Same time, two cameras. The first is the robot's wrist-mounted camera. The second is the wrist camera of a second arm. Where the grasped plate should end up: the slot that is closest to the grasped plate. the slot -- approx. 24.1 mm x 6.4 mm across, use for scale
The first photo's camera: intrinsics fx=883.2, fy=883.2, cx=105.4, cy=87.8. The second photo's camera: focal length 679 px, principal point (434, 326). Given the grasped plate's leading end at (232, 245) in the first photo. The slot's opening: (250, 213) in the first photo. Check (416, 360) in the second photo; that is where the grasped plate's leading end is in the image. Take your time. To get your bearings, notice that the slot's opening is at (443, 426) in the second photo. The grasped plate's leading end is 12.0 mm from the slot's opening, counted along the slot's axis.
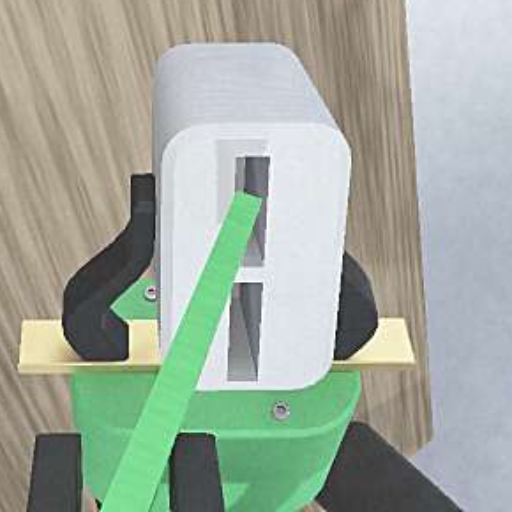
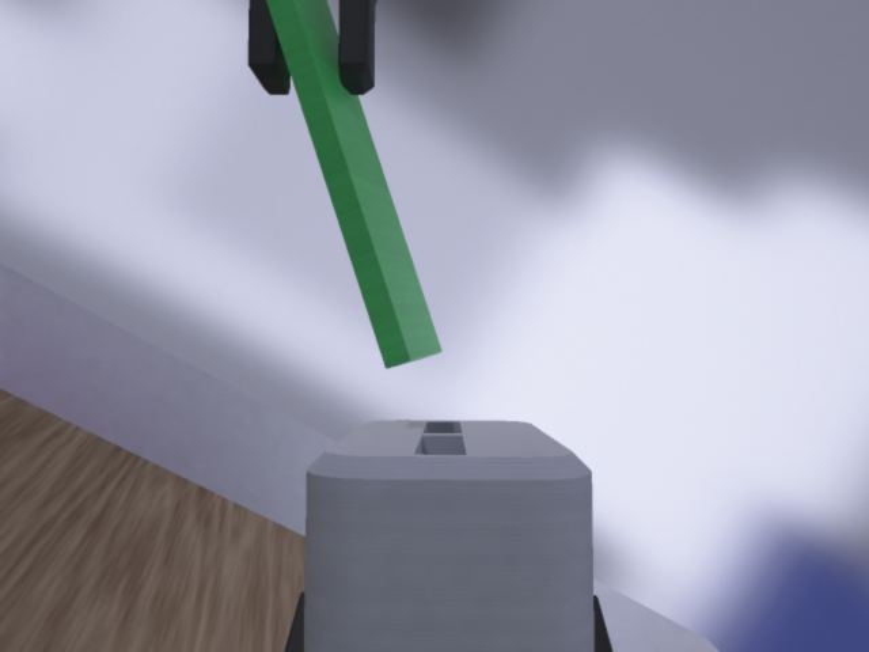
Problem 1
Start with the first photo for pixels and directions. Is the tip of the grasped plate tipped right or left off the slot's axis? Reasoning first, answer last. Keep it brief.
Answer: Tip at (232, 245)
50 mm back along its center line: (155, 443)
If it were straight, that would be at (280, 453)
The difference has a component of 120.0 px left
At about 7.78 px/mm, that's 120.0 / 7.78 = 15.4 mm
Its back end leans asin(15.4 / 50) = 18° that way, so its tip points right
=> right
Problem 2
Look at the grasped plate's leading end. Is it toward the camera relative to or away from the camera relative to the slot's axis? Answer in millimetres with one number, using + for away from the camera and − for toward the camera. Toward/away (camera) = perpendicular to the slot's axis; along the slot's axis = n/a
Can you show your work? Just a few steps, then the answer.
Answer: The first photo: tip at (232, 245), slot at (250, 213)
The second photo: tip at (416, 360), slot at (443, 426)
Let g be the gap along the axis, d the offset away from the first photo's camera, and s the offset to the right in the first photo
s ≈ -4.6 mm
In the first photo it looks 4.7 mm out along the axis: 0.5 g + 0.86 d + 0.02 s = 4.7
In the second photo it looks 11.9 mm out along the axis: 1.0 g - 0.08 d + 0.02 s = 11.9
Solving: g = 11.9 mm, d = -1.3 mm
=> -1.3
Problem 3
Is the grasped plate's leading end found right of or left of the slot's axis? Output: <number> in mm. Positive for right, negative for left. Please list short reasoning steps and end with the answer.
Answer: Tip at (232, 245), slot at (250, 213)
Gap along the axis ≈ 12.0 mm
Pushed straight in, it lands at (225, 212)
Its miss has a component of 24.3 px left
Scale that way ≈ 5.24 px/mm
Offset = 24.3 / 5.24 = 4.6 mm
=> -4.6
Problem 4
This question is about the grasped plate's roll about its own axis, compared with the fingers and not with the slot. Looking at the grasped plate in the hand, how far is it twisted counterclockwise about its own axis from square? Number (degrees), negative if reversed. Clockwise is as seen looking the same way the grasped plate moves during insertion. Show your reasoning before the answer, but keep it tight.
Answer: Across its tip, its midline runs from (220, 241) to (244, 250)
Square in the fingers, that would run from (220, 243) to (245, 247)
So it's rolled about 14° clockwise
=> -14
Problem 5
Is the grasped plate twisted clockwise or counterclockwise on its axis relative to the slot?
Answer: clockwise
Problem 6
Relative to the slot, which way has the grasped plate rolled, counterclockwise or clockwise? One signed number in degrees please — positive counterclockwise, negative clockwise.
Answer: -14
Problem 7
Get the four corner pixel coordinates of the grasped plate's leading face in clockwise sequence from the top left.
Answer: (237, 189), (262, 199), (228, 298), (204, 289)
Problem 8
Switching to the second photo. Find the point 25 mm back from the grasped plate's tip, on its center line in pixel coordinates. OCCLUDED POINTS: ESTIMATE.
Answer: (374, 230)
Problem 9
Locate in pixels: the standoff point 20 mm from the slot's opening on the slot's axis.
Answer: (443, 315)
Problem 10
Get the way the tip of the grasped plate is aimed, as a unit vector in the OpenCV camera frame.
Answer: [0.31, 0.95, -0.05]
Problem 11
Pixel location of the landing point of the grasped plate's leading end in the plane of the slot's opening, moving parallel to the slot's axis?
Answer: (416, 426)
